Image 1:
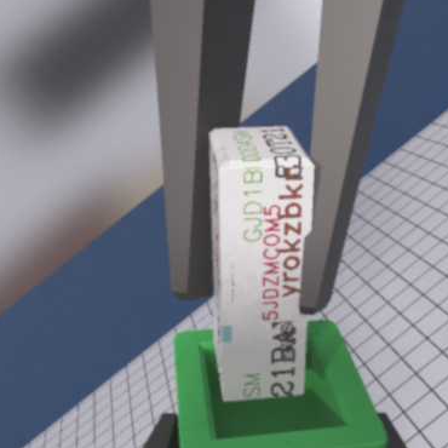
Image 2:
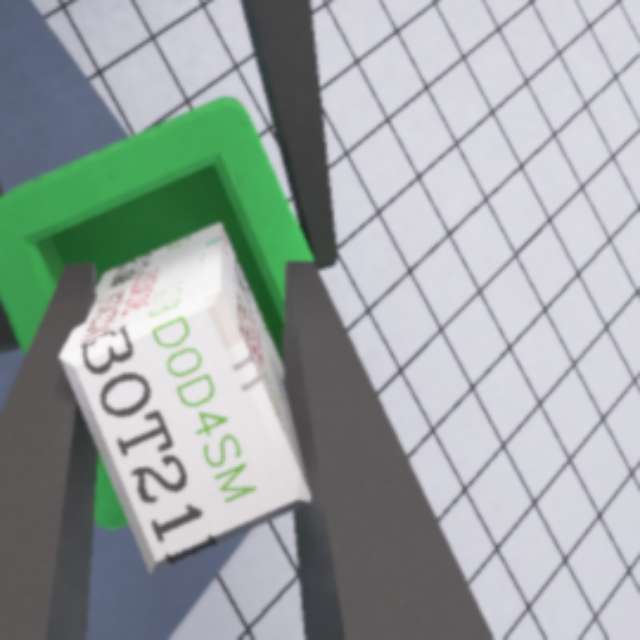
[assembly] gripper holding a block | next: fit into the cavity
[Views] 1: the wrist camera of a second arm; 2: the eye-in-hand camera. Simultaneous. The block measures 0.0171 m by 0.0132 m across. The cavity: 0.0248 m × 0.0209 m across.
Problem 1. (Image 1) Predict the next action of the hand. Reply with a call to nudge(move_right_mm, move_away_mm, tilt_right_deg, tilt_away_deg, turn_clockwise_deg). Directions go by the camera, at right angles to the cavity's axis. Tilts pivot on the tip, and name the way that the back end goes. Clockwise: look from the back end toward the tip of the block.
nudge(2.3, -1.5, -1, 0, 0)
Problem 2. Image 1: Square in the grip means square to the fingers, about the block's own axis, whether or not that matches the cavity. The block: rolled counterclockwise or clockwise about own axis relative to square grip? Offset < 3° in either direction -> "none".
Counterclockwise
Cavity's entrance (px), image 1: (269, 380)
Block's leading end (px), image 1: (256, 370)
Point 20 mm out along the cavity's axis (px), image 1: (270, 278)
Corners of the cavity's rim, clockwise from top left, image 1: (203, 344), (312, 335), (346, 421), (215, 435)
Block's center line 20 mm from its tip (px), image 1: (257, 269)
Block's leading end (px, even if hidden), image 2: (195, 322)
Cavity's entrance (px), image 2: (170, 313)
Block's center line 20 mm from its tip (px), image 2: (191, 366)
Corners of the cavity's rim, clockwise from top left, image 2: (34, 243), (214, 163), (309, 383), (126, 465)
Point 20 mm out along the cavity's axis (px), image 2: (164, 354)
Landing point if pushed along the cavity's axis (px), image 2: (195, 321)
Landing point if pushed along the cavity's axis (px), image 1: (256, 374)
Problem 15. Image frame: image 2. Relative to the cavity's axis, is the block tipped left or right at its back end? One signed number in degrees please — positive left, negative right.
+1
